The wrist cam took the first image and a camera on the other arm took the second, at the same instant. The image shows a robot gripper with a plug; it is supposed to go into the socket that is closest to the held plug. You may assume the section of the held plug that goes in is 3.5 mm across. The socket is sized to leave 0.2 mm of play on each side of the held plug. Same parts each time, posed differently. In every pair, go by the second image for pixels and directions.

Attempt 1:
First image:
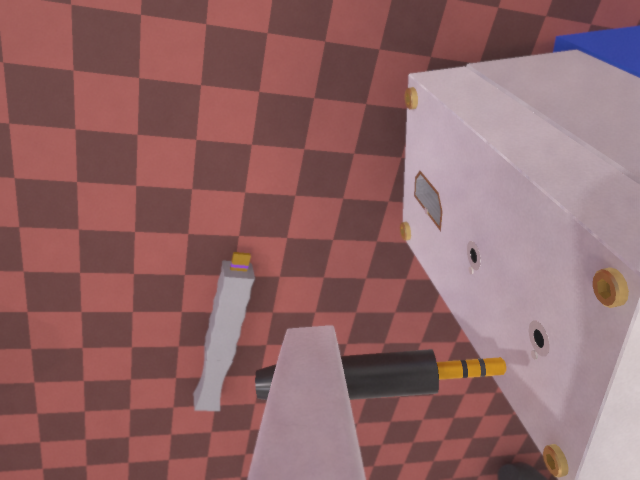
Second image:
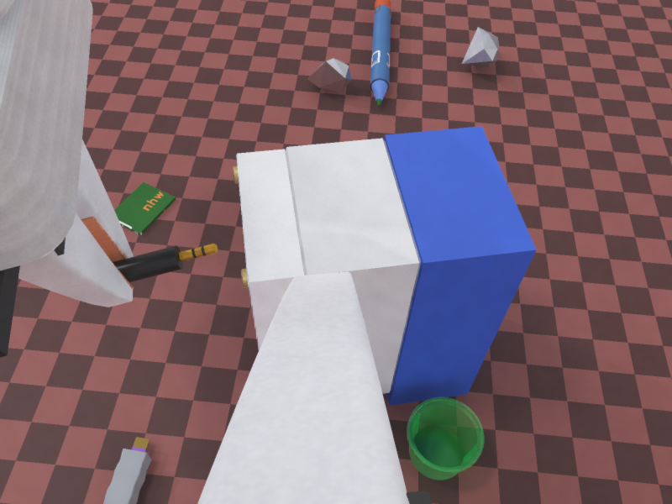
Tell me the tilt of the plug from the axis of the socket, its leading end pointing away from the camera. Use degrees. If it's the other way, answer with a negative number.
-8
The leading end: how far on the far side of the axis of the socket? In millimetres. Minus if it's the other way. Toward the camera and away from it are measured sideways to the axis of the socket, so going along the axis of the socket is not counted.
-4
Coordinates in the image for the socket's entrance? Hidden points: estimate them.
[247, 252]
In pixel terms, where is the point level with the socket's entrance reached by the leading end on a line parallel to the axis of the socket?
[245, 244]
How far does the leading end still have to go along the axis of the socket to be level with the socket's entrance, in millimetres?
10 mm

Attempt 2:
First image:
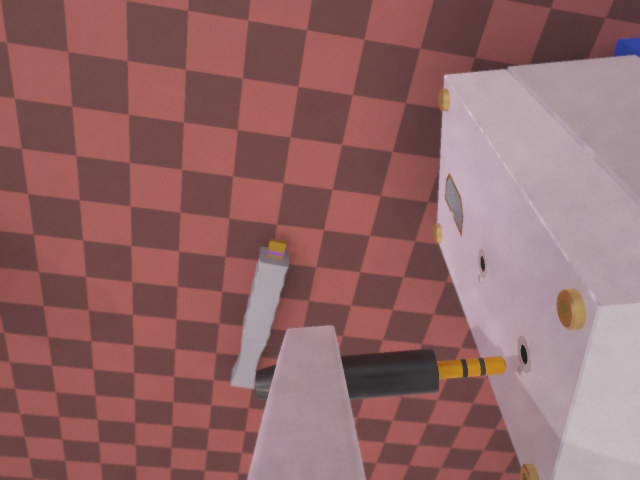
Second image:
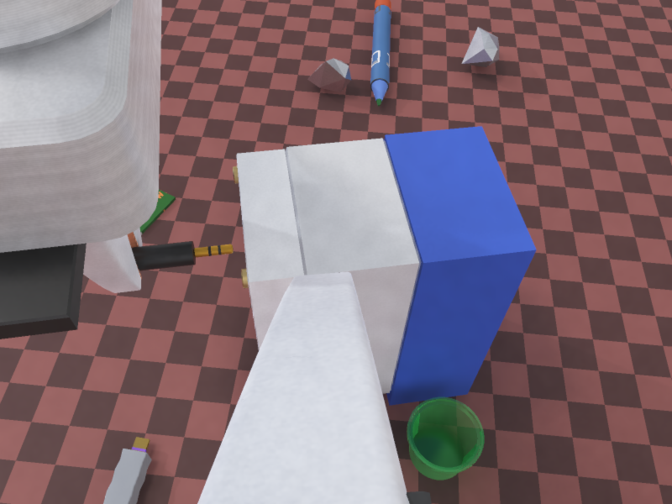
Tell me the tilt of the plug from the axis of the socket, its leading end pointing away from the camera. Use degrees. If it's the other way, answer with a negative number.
0
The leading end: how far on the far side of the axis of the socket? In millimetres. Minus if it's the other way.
-2
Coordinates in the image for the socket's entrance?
[247, 252]
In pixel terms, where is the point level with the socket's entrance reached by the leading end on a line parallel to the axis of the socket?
[246, 247]
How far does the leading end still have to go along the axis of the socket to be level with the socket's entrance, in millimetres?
5 mm
